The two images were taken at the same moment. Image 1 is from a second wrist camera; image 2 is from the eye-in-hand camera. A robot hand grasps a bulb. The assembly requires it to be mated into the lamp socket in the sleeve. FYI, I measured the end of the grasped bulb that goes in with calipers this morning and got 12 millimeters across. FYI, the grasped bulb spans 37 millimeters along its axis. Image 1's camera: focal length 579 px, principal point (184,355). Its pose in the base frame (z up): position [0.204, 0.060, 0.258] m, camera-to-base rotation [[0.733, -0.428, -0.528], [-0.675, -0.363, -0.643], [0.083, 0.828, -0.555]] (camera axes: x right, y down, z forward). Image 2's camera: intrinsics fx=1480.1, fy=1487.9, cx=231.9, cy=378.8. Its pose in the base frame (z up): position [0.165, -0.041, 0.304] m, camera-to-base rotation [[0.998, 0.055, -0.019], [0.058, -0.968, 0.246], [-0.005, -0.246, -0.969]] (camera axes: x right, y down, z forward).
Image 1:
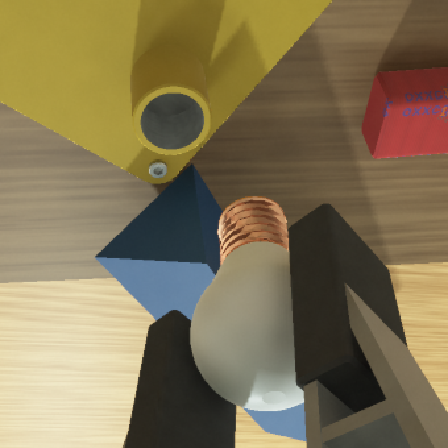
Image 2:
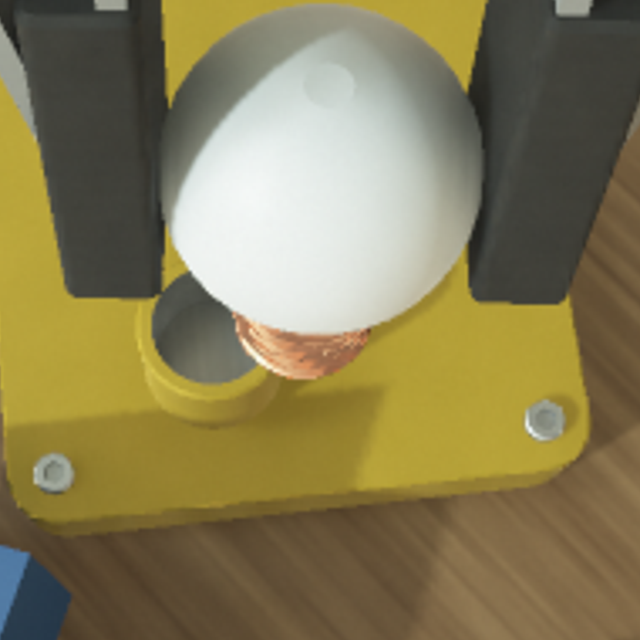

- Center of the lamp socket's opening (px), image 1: (172,122)
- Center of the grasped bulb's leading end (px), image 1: (251,222)
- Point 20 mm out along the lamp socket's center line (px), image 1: (180,188)
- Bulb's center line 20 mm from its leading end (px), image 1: (262,306)
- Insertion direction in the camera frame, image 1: [-0.08, -0.83, 0.55]
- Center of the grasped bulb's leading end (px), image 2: (303,316)
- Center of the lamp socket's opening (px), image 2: (211,324)
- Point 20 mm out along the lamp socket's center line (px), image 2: (208,264)
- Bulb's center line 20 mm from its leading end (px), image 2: (315,209)
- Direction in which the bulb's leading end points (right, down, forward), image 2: [0.00, 0.35, 0.94]
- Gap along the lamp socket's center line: 30.3 mm
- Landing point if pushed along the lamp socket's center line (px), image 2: (291,400)
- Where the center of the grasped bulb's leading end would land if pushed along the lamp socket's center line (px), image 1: (229,118)
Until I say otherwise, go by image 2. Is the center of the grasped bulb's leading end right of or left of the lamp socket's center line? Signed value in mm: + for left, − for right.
-8.3
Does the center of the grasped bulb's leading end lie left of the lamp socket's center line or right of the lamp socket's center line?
Right
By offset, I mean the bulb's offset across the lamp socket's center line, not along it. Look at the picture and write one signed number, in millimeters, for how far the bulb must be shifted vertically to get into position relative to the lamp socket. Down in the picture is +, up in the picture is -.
-8.2 mm
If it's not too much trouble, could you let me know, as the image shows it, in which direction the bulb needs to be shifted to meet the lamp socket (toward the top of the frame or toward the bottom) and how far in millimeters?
Toward the top of the frame, 8.2 mm
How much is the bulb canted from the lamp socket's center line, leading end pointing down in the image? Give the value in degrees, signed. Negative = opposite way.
6
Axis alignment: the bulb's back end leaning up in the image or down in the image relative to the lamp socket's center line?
Up
